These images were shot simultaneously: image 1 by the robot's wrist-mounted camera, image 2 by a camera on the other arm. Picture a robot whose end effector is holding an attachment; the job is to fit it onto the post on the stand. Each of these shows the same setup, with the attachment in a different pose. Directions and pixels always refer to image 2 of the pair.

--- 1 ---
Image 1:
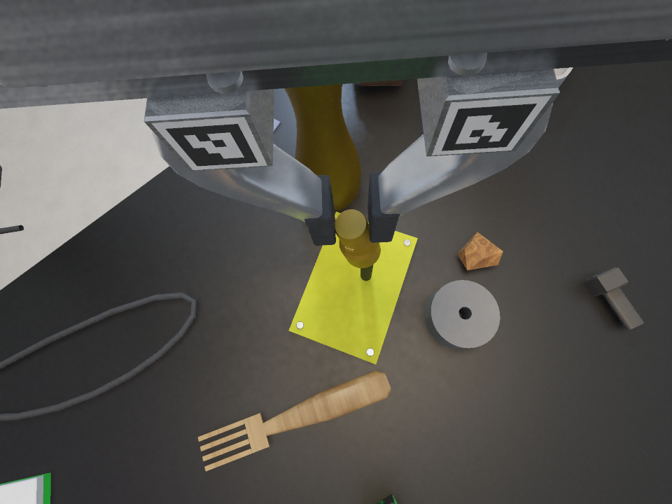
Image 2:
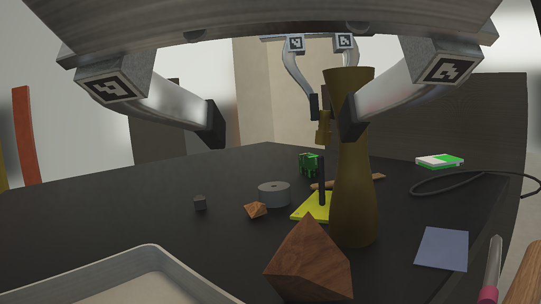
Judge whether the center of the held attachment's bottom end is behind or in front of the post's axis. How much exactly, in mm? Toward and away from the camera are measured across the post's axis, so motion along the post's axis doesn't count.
2.8 mm behind
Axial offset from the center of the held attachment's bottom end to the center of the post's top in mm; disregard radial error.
11.4 mm

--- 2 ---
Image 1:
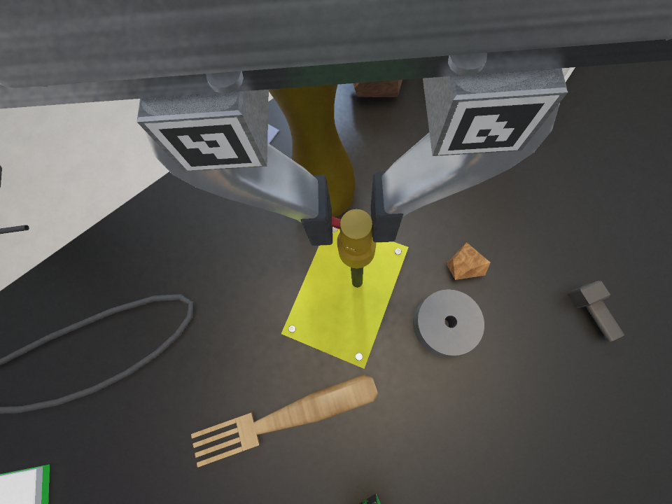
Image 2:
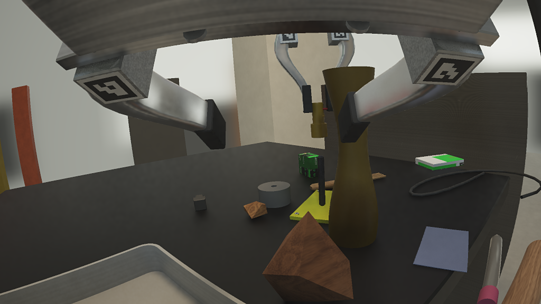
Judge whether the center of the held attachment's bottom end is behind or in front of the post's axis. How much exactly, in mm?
0.0 mm
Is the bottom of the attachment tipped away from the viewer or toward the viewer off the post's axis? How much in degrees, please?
0.0 degrees
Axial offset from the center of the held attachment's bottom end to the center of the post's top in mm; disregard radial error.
19.5 mm

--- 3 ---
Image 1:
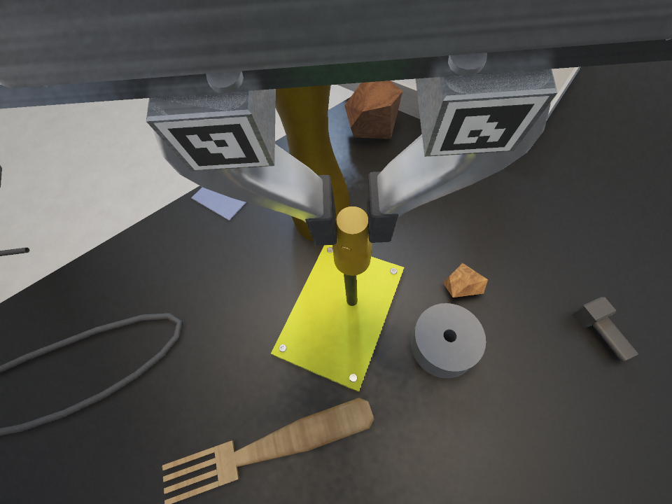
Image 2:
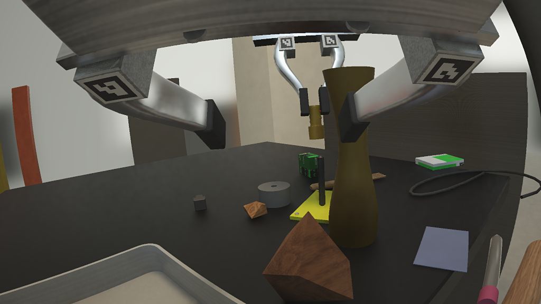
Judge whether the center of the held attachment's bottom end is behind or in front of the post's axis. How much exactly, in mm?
7.2 mm behind
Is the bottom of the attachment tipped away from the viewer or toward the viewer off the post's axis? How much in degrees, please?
4.2 degrees toward
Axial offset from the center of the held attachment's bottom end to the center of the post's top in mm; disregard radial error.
16.6 mm
